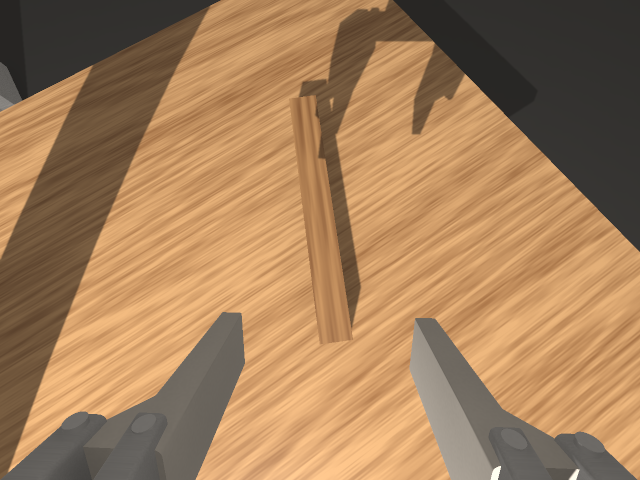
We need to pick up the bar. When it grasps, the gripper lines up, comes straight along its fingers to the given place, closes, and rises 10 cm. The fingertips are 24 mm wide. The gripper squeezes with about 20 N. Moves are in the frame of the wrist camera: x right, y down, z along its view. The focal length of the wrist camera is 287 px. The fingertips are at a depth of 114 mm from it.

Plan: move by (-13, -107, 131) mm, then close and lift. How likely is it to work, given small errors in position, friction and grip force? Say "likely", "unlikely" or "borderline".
borderline
